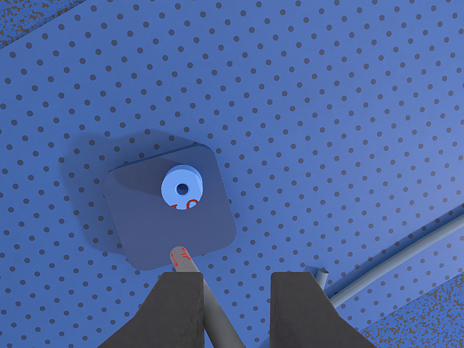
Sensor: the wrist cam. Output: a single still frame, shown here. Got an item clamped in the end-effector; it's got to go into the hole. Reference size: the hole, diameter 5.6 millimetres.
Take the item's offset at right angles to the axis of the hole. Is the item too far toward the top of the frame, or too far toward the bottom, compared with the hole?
Too far toward the bottom

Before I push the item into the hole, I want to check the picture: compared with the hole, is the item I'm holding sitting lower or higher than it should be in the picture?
lower

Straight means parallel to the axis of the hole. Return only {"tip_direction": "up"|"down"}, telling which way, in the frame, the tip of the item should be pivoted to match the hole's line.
{"tip_direction": "down"}

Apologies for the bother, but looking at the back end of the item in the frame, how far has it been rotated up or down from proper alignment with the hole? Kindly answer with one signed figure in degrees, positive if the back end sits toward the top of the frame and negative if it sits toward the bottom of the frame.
-3°

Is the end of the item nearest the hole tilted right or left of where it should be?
left

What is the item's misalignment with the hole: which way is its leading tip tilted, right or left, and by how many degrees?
Left, 15 degrees
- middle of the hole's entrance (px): [182, 189]
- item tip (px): [178, 254]
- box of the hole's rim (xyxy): [176, 183, 188, 195]
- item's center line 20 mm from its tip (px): [195, 285]
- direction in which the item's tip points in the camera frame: [-0.36, -0.21, 0.91]
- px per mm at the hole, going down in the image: 2.1
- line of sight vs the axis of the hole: 13°

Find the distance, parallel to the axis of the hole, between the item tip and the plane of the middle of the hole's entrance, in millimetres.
Unclear from nearly end-on: probably 58 to 77 mm. A side view would help.
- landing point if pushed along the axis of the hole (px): [185, 201]
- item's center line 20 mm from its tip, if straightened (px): [174, 284]
